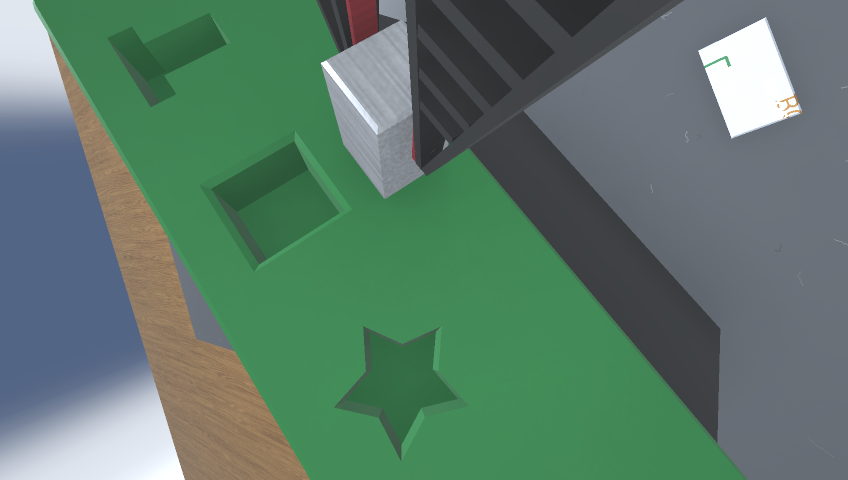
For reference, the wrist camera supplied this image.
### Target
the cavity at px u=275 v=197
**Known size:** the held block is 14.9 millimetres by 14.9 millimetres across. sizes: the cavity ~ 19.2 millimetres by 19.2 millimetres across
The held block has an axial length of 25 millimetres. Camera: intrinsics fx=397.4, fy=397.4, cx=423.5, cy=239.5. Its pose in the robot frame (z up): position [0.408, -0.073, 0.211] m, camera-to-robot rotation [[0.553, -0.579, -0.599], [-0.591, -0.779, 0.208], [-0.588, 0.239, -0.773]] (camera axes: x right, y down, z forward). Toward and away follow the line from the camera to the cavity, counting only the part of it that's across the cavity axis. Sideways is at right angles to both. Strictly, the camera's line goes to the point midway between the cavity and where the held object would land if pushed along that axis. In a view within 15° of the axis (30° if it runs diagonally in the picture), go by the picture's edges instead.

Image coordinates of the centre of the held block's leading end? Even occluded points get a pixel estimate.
(394, 154)
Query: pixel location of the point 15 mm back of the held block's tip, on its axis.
(392, 110)
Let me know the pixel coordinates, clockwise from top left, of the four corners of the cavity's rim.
(208, 186), (292, 137), (343, 208), (256, 262)
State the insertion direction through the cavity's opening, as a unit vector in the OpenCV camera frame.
[-0.05, 0.29, 0.95]
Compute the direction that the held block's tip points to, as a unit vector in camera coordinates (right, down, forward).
[-0.05, 0.29, 0.96]
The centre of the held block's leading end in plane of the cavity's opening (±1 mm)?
Yes
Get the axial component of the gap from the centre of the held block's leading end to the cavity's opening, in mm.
0.2
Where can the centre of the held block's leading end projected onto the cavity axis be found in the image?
(275, 196)
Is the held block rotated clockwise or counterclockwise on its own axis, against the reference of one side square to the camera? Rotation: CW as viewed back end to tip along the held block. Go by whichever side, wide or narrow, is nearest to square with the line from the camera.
Counterclockwise
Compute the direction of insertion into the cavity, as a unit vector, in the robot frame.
[-0.77, 0.00, -0.64]
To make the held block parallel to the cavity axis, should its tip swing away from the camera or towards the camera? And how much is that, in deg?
0°
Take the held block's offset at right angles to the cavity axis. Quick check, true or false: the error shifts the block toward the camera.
False
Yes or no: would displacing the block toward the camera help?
Yes
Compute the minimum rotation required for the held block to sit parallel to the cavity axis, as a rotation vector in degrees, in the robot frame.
[0, 0, 0]
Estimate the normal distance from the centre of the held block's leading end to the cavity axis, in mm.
25.2
